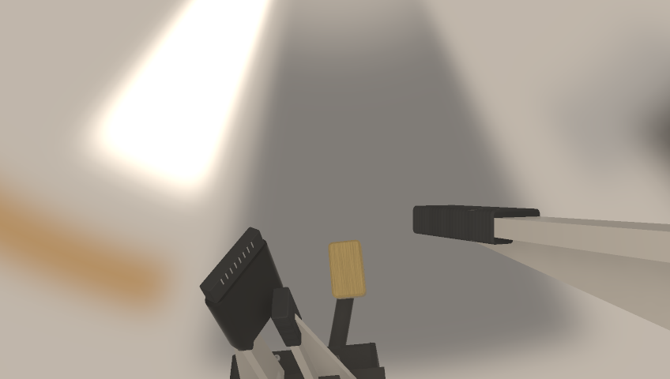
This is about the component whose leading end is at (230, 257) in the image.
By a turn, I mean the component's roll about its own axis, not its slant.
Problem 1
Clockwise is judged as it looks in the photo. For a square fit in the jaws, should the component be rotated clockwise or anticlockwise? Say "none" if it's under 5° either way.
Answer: anticlockwise
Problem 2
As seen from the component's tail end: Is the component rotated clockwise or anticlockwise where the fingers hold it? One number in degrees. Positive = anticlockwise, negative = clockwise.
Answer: +31
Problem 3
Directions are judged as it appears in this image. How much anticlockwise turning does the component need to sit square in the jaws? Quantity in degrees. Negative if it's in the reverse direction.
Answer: +31
